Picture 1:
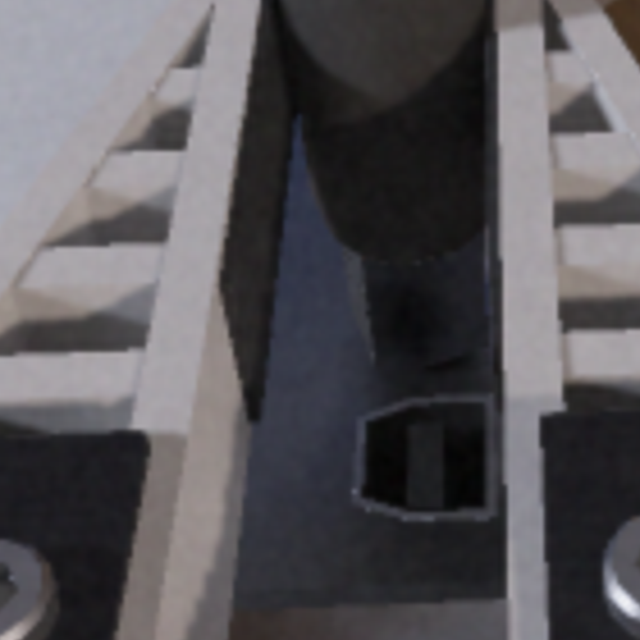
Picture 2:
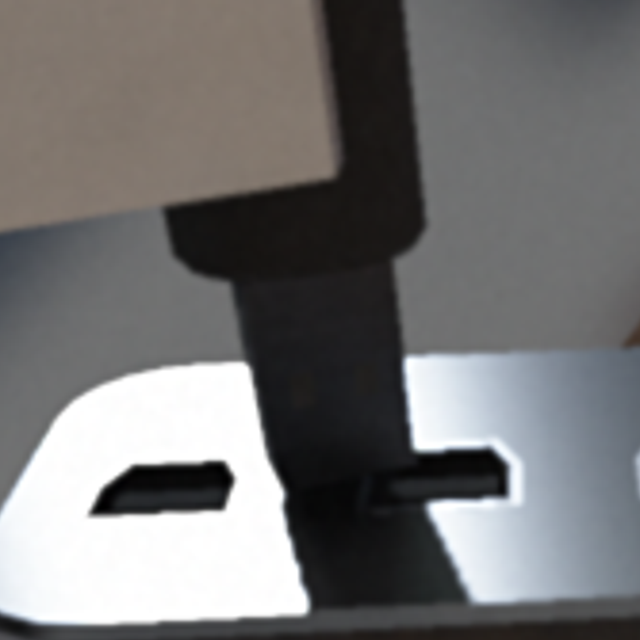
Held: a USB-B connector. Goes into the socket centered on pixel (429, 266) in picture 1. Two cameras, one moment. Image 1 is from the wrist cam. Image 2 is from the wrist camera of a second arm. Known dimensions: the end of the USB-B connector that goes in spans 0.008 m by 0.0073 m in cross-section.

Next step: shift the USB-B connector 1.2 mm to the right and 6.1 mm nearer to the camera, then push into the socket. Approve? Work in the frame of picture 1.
Not yet. That move goes the wrong way. Roll the USB-B connector 19° clockwise, as seen from its back end. Move the USB-B connector 1.2 mm to the right and 6.1 mm further from the camera. Then slide it straight in.
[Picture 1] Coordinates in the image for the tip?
x=416, y=322
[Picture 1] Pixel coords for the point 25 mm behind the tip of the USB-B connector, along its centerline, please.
x=384, y=21
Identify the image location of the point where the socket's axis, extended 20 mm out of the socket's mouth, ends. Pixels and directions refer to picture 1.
x=407, y=39
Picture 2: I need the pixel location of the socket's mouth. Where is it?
x=442, y=475
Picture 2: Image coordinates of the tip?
x=334, y=455
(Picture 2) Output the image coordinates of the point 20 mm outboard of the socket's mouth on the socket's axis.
x=403, y=108
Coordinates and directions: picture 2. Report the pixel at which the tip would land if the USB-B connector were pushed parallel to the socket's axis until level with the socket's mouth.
x=337, y=475
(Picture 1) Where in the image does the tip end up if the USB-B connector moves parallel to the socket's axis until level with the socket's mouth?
x=418, y=335
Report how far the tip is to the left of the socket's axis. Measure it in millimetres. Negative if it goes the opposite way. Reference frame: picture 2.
6.0
